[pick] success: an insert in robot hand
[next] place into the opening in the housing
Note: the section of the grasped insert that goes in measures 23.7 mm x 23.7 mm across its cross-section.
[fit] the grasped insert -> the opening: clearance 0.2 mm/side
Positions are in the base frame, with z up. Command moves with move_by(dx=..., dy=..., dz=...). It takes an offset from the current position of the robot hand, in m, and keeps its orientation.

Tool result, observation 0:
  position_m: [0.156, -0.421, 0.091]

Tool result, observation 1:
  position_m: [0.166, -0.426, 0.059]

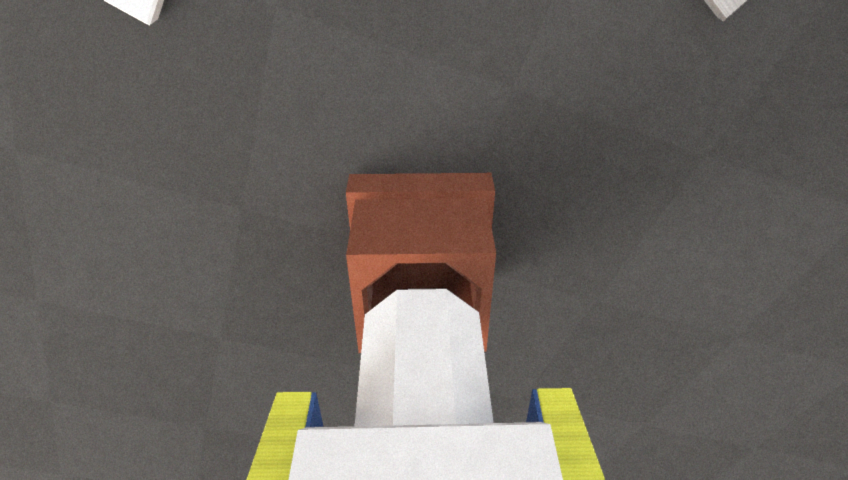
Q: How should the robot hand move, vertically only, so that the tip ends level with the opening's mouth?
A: move_by(dx=0.000, dy=0.000, dz=-0.007)

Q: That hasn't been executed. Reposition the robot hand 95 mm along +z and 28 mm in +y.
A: move_by(dx=0.000, dy=0.028, dz=0.095)
